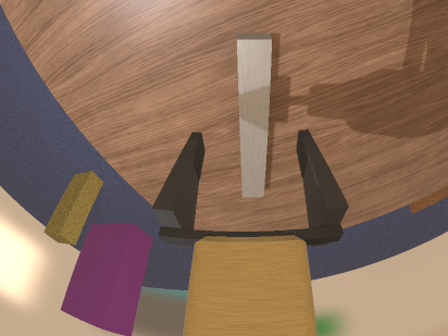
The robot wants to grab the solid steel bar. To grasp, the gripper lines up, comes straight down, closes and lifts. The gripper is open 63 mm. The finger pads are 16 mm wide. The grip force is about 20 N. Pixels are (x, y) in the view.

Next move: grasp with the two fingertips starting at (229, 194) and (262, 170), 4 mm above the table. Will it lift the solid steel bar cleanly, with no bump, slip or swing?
No
